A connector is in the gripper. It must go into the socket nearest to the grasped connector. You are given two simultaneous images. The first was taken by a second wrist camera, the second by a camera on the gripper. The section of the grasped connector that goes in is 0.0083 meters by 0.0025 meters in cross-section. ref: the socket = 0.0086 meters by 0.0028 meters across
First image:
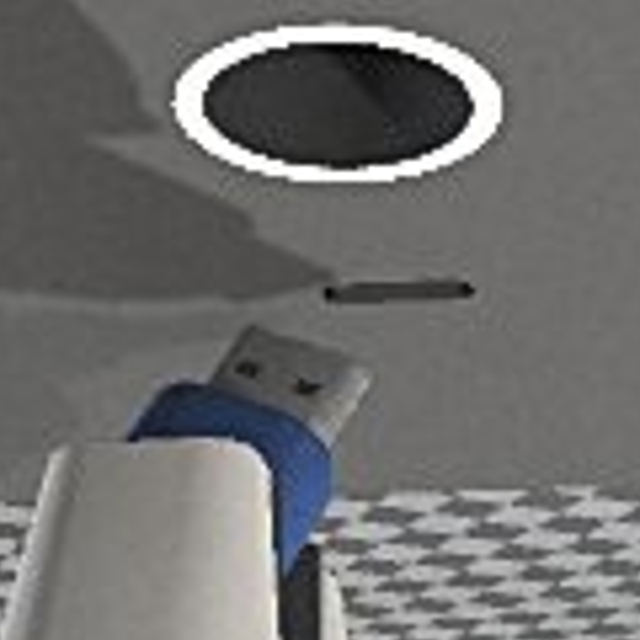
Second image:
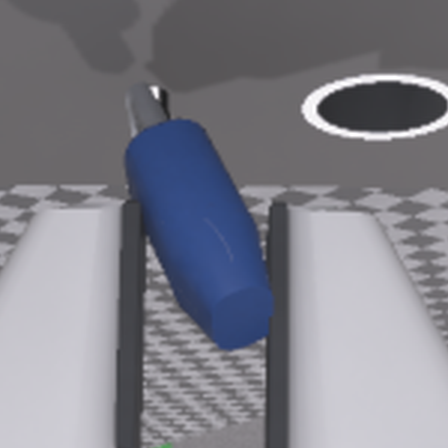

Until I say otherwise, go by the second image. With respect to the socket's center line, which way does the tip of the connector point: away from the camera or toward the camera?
Away
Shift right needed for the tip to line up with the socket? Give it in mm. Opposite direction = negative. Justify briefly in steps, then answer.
Tip at x=141, y=114, socket at x=154, y=105
Gap along the axis ≈ 3.1 mm
Pushed straight in, it lands at x=142, y=83
Its miss has a component of 12.7 px left
Scale that way ≈ 10.61 px/mm
Offset = 12.7 / 10.61 = 1.2 mm
Answer: 1.2
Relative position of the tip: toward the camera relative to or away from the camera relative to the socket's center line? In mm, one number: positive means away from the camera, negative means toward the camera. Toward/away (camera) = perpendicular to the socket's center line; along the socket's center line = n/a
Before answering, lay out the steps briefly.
The second image: tip at x=141, y=114, socket at x=154, y=105
The first image: tip at x=306, y=353, socket at x=397, y=292
Let g be the gap along the axis, d the offset away from the second image's camera, and s the offset to the right in the second image
s ≈ -1.2 mm
In the second image it looks 0.8 mm out along the axis: 0.92 g + 0.4 d = 0.8
In the first image it looks -5.1 mm across the axis (right is positive): 1.0 d - 0.09 s = -5.1
Solving: g = 3.1 mm, d = -5.2 mm
Answer: -5.2
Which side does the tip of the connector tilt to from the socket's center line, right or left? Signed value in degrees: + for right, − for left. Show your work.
Tip at x=141, y=114
20 mm back along its center line: x=218, y=268
If it were straight, that would be at x=136, y=324
The difference has a component of 78.5 px right
At about 11.73 px/mm, that's 78.5 / 11.73 = 6.7 mm
Its rear end leans asin(6.7 / 20) = 20° that way, so its tip points left
Answer: -20
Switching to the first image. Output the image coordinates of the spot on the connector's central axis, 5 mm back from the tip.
x=265, y=415
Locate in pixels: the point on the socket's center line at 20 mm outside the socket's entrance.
x=387, y=635
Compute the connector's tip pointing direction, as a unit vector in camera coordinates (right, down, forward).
[0.48, -0.75, 0.45]
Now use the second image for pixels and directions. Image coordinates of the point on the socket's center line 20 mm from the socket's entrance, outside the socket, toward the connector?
x=150, y=306
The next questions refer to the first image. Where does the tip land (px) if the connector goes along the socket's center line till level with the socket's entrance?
x=308, y=302
